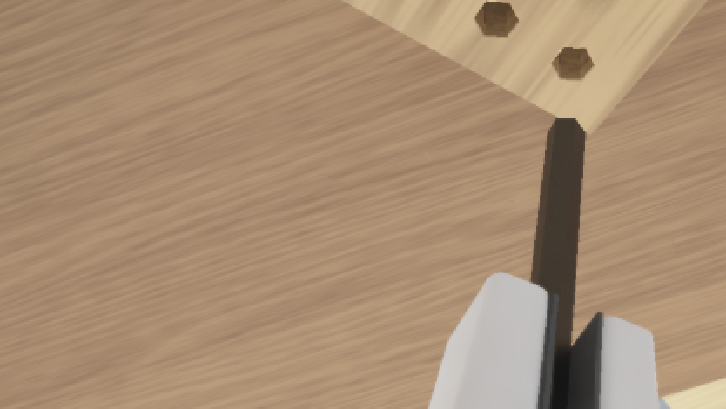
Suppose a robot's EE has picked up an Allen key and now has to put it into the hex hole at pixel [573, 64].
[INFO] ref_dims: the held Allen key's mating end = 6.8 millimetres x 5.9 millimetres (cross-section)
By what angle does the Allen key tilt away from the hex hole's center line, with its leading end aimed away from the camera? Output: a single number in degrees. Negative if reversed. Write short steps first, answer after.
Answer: Leading end at (566,131)
30 mm back along its center line: (556,241)
If it were straight, that would be at (581,248)
The difference has a component of 8.2 px closer to the camera
At about 4.62 px/mm, that's 8.2 / 4.62 = 1.8 mm
Its back end leans asin(1.8 / 30) = 3° that way, so its leading end points farther from the camera
Answer: 3
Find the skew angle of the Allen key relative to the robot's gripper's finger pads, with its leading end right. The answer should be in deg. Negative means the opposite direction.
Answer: 0
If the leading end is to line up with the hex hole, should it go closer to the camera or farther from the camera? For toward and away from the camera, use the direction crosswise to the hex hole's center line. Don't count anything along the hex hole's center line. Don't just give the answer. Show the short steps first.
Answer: Leading end at (566,131), hex hole at (573,64)
Gap along the axis ≈ 11.8 mm
Pushed straight in, it lands at (561,92)
Its miss has a component of 26.4 px farther from the camera
Scale that way ≈ 4.62 px/mm
Offset = 26.4 / 4.62 = 5.7 mm
Answer: closer
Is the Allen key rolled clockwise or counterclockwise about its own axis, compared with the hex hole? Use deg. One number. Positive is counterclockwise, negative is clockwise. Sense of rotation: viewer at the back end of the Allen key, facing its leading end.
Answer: 8
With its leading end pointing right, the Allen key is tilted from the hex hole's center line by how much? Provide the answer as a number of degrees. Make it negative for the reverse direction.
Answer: 7
